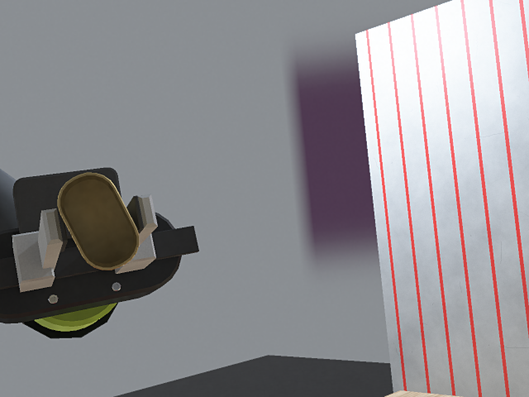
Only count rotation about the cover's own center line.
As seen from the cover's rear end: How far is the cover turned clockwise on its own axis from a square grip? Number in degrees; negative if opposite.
18
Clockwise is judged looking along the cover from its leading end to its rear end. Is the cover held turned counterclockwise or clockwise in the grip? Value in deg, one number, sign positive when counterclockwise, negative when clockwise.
18
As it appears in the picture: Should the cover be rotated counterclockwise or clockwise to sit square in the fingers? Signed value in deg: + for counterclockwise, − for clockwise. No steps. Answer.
-18
